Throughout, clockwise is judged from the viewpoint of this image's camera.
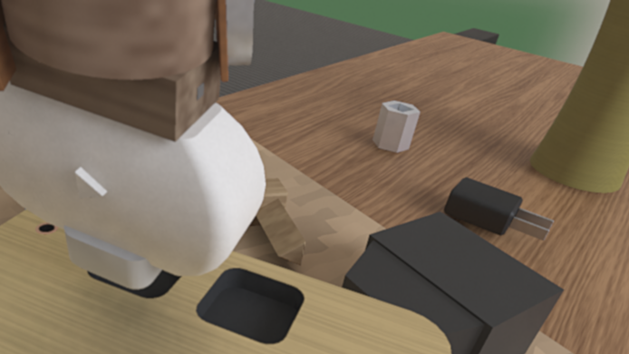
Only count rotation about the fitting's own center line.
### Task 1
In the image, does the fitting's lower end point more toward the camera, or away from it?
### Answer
away
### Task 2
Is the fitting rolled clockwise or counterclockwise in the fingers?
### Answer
clockwise
